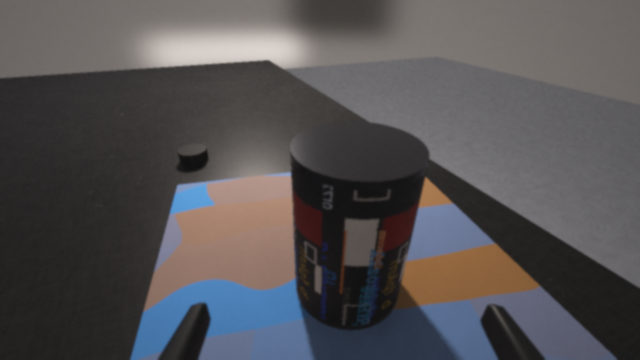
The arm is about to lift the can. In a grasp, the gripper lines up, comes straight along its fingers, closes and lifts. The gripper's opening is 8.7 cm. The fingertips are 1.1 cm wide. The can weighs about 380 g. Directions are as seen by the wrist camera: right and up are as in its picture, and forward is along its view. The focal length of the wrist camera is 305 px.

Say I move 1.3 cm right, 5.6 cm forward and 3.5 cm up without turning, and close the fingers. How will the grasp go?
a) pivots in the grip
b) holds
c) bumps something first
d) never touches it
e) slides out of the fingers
e
